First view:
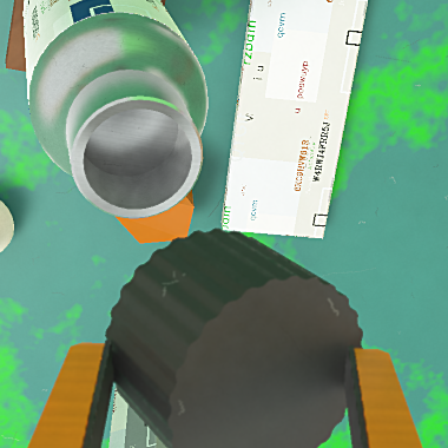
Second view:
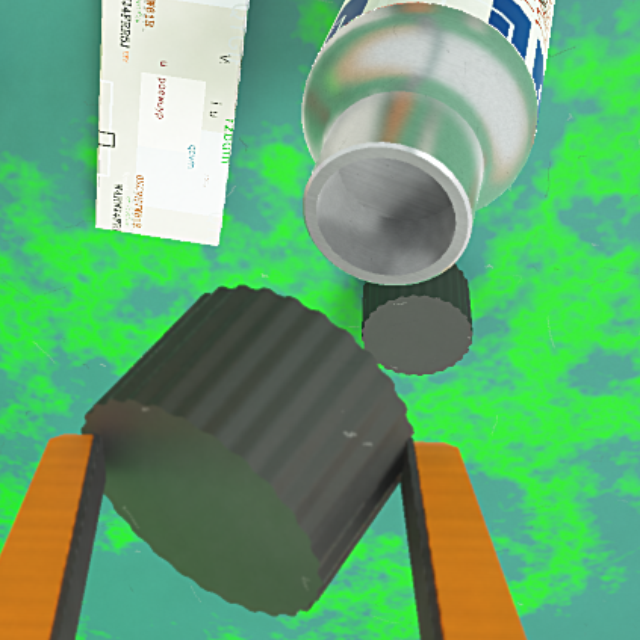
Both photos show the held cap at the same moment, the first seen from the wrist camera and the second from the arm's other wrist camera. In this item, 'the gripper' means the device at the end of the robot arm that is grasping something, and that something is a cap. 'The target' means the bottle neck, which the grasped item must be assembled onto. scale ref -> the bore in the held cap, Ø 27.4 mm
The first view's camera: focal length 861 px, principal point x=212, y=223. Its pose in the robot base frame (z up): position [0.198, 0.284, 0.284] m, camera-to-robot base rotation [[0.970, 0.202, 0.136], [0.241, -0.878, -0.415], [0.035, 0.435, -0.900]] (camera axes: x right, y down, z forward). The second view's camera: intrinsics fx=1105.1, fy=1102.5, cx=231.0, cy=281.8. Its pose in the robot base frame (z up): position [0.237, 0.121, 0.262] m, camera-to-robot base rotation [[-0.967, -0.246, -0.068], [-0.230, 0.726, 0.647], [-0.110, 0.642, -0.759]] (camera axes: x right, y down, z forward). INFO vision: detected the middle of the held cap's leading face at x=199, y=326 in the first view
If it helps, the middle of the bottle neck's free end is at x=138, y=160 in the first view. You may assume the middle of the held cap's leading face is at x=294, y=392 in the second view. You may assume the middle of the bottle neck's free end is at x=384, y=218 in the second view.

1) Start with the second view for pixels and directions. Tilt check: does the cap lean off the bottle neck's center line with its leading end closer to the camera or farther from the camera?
Closer
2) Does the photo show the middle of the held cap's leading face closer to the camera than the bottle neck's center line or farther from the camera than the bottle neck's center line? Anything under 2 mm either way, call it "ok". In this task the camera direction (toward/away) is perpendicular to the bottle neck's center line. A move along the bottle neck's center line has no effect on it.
Closer
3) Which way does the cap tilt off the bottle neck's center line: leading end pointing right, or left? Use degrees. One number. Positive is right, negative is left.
17
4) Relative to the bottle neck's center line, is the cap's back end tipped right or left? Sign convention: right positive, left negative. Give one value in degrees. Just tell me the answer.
-17
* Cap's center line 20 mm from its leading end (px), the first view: x=271, y=385
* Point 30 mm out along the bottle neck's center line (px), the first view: x=161, y=230
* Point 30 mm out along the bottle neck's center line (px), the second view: x=347, y=338
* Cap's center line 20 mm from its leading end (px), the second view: x=196, y=510
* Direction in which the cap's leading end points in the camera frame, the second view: [0.57, -0.59, 0.58]
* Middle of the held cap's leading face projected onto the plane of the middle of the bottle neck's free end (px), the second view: x=369, y=179
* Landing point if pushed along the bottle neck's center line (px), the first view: x=153, y=190
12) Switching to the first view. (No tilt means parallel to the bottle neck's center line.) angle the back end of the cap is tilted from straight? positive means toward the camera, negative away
+2°
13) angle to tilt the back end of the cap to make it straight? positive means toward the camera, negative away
-2°
